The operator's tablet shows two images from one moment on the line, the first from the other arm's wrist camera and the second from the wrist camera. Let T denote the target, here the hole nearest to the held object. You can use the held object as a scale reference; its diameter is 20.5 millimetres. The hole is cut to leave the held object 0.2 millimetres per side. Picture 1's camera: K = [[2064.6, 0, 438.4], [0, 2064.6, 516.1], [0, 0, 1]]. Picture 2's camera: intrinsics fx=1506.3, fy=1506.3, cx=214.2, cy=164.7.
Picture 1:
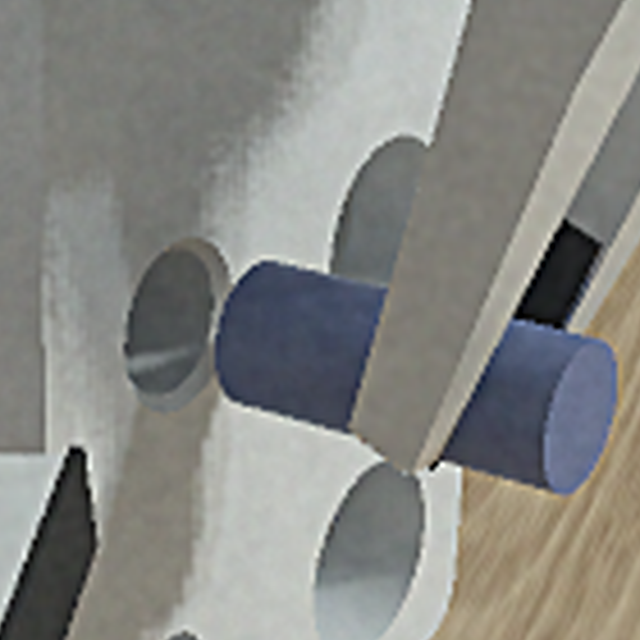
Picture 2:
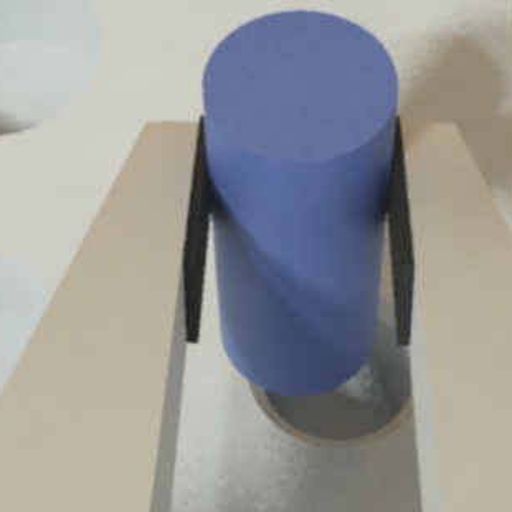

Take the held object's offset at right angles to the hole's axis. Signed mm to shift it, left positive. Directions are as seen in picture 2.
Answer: -5.4 mm

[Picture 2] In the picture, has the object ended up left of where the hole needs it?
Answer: Yes

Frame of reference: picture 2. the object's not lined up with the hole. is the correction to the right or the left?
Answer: to the right
